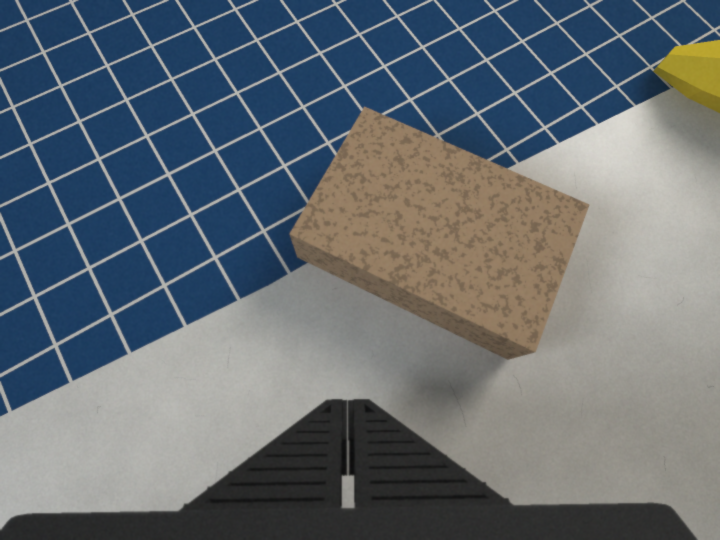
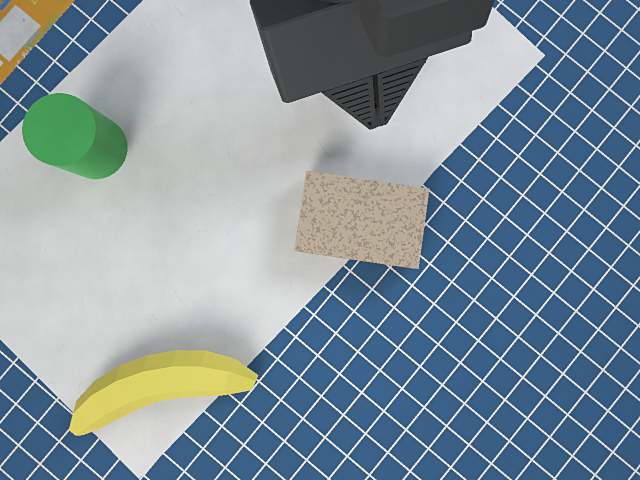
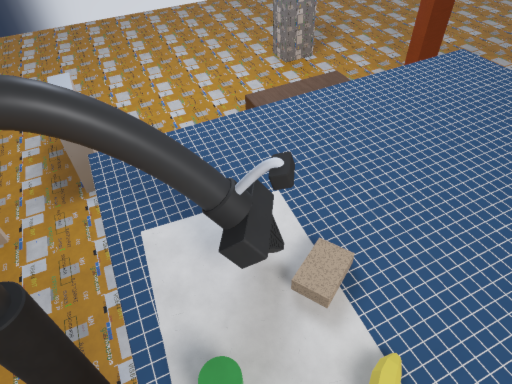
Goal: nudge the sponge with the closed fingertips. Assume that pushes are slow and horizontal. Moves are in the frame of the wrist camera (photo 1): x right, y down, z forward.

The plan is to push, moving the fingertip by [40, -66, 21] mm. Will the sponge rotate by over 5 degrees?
Yes

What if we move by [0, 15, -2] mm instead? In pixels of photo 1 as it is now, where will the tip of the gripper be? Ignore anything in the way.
[347, 467]

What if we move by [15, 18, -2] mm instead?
[393, 476]

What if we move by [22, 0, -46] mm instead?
[446, 490]

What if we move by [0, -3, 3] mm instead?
[348, 403]

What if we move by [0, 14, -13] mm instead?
[346, 481]

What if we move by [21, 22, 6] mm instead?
[411, 478]
